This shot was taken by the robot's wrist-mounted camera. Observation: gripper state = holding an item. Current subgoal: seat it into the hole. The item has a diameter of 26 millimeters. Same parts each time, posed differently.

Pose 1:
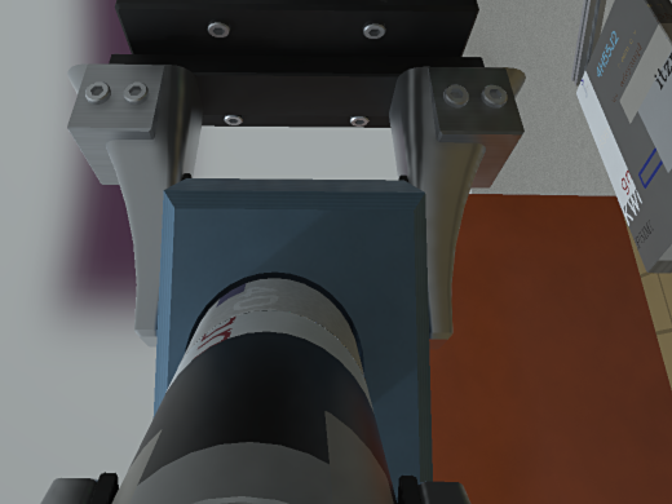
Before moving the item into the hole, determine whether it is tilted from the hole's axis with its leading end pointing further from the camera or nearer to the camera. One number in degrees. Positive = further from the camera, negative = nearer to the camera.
0
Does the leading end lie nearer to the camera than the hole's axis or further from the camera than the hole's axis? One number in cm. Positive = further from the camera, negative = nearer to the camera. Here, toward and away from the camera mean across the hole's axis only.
0.00

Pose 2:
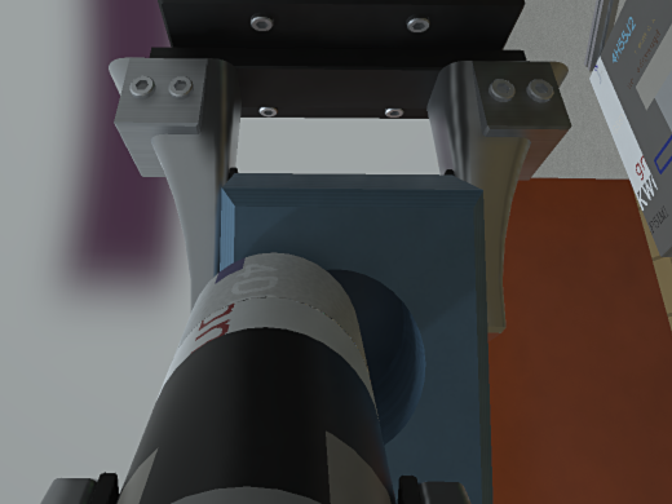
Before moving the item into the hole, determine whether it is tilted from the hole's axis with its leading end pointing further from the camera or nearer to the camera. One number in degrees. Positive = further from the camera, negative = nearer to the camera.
-6
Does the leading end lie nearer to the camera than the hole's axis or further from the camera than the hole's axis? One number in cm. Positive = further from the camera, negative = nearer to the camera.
-0.44

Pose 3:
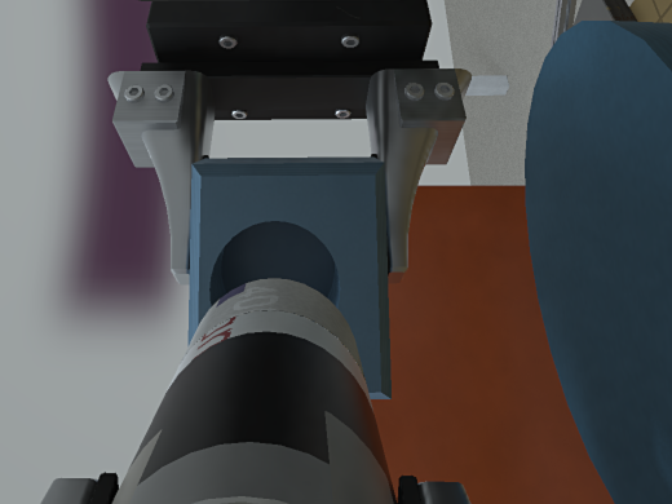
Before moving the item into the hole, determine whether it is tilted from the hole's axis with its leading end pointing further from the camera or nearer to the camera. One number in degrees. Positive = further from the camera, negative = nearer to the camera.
0
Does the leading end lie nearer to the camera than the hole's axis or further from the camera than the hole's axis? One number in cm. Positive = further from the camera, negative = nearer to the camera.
0.19

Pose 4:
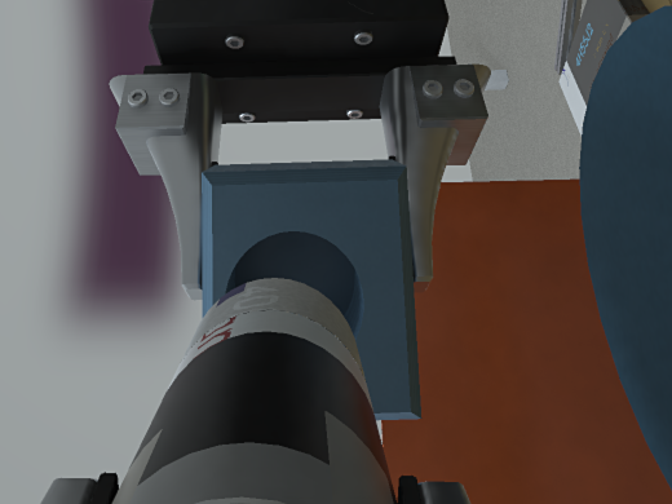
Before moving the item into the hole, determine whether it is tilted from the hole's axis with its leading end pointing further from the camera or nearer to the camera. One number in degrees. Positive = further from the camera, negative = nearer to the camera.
0
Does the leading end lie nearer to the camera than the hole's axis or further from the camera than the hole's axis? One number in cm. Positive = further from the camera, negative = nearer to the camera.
0.14

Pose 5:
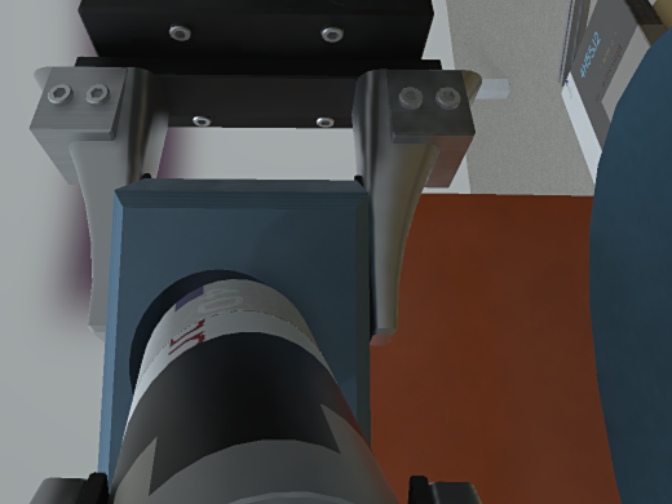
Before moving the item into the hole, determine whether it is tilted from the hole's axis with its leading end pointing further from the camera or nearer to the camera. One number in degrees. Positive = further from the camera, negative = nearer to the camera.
3
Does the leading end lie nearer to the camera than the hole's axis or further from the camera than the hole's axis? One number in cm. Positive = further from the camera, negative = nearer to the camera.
-0.10
